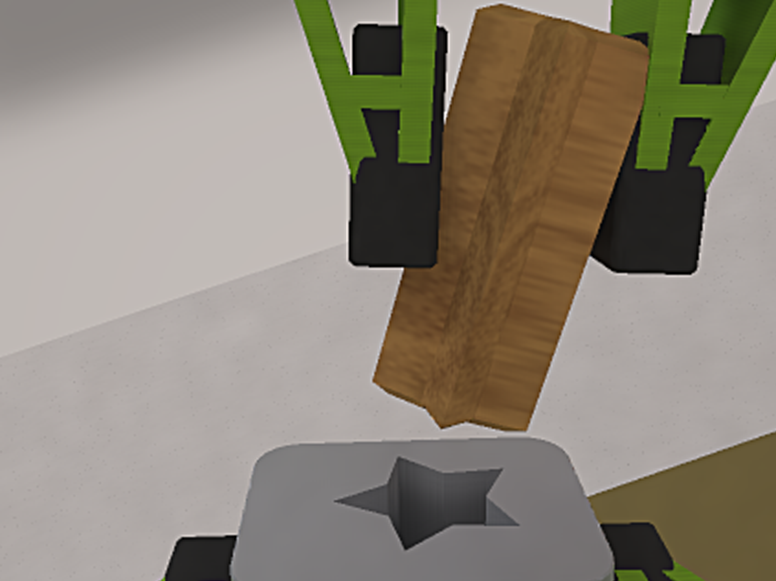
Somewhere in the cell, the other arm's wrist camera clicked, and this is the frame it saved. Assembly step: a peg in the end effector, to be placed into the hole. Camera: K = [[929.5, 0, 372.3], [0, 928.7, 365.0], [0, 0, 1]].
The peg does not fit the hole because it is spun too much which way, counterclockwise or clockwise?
counterclockwise
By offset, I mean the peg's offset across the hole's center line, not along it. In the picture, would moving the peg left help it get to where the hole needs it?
Yes
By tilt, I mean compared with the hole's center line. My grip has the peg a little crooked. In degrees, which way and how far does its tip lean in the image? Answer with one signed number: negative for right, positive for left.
16°
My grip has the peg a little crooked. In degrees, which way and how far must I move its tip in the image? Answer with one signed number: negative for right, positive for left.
-16°
